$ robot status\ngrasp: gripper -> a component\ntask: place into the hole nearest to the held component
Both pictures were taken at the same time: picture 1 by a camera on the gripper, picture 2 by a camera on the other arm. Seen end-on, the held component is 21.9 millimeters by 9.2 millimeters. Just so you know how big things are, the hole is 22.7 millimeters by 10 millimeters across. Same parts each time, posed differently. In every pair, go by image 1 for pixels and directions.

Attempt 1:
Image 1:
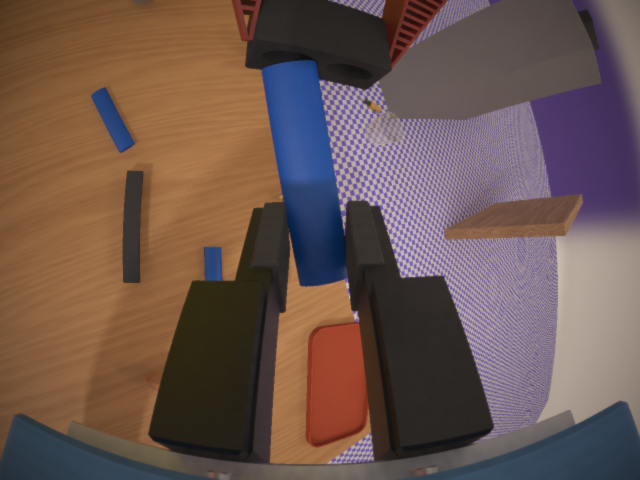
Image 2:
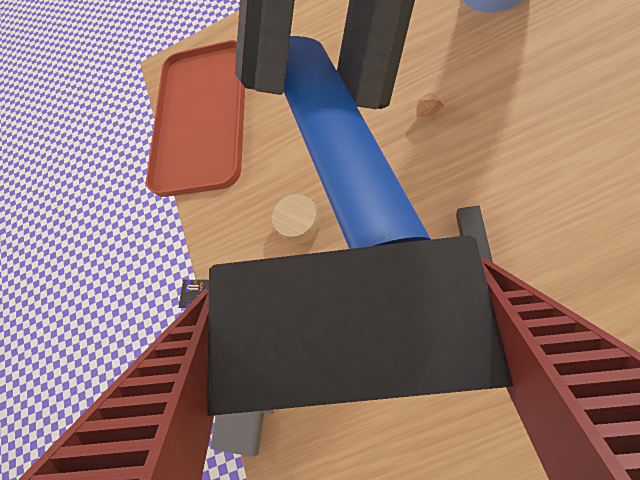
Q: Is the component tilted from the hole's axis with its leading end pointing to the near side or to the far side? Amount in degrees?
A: Near side, 14°
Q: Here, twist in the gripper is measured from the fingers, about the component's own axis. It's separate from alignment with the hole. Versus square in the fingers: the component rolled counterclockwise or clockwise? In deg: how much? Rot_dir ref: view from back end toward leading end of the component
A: Clockwise, 6°

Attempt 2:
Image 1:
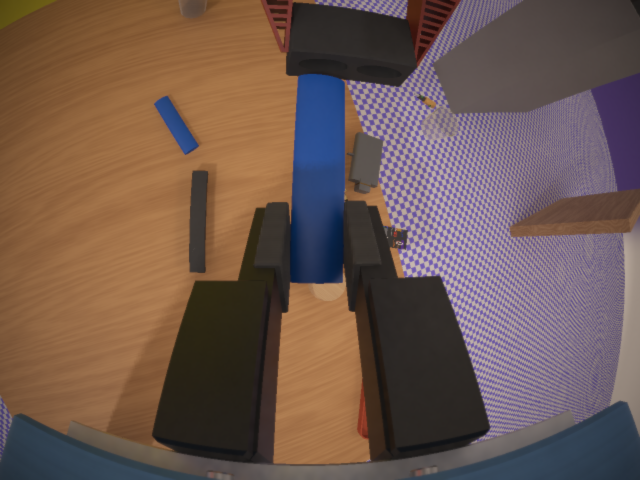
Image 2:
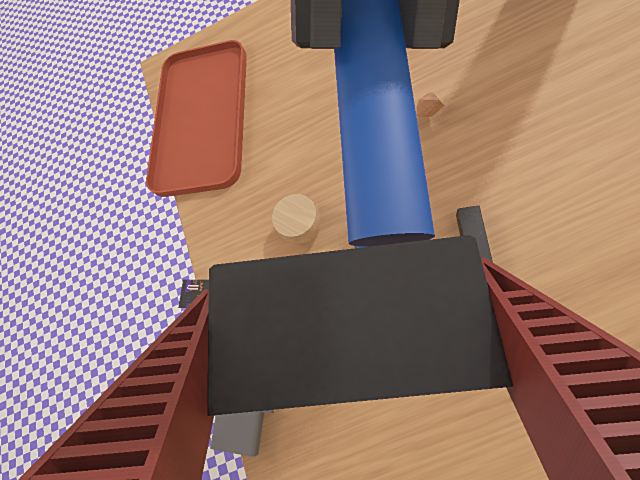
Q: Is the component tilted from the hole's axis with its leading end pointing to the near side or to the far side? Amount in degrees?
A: Far side, 2°
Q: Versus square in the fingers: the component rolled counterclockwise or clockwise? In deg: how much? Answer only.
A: Clockwise, 12°

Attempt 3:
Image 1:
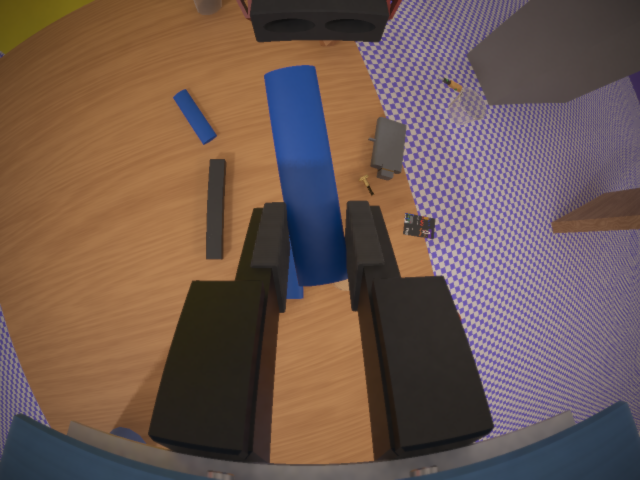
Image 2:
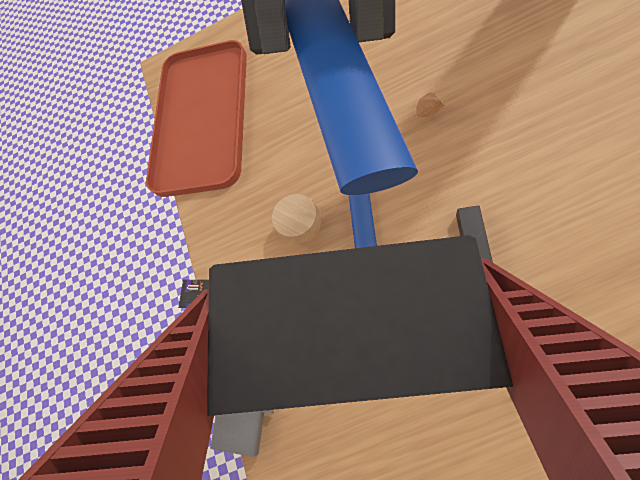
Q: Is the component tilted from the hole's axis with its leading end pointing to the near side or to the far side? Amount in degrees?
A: Near side, 7°
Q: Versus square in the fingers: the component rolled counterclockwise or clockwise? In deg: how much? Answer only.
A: Clockwise, 1°
